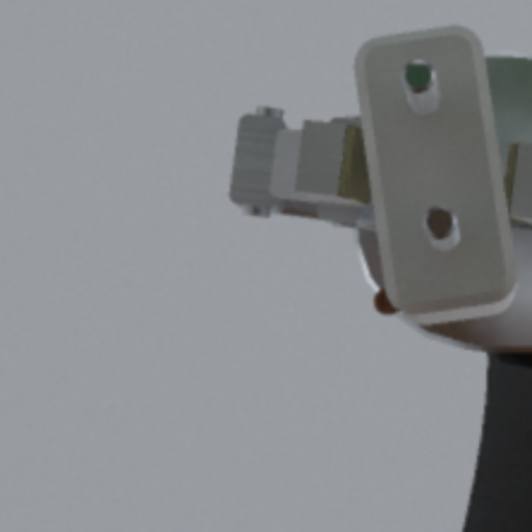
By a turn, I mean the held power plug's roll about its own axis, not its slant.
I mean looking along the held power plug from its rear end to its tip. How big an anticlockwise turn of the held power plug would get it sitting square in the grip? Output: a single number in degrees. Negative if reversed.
16

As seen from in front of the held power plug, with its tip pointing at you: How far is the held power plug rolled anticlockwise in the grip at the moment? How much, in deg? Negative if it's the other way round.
16
